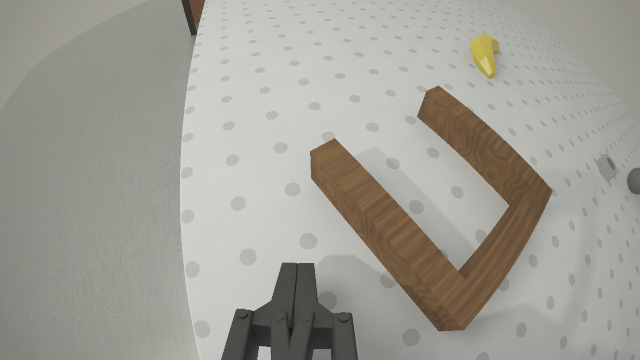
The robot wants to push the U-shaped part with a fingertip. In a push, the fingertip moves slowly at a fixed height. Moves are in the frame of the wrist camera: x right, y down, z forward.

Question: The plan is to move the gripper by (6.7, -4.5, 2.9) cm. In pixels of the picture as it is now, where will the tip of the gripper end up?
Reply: (407, 188)

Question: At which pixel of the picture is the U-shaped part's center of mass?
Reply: (462, 201)

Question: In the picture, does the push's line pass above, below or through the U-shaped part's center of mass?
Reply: Above it

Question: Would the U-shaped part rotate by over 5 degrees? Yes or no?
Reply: Yes
